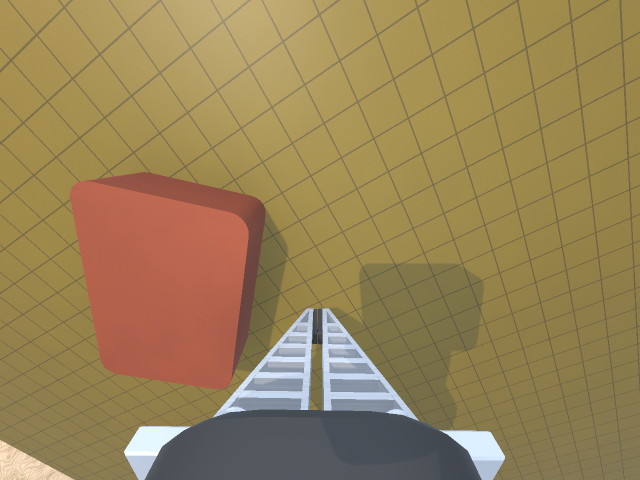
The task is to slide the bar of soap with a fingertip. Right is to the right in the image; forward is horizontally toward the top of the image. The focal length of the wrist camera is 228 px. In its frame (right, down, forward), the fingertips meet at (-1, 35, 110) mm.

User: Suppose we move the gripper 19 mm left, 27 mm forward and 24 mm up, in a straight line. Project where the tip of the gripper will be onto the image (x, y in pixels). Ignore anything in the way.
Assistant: (260, 298)

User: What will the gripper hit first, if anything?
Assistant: Nothing

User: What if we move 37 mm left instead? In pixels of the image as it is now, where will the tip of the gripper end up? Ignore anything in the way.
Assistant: (241, 313)

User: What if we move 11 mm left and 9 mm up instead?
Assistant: (293, 327)
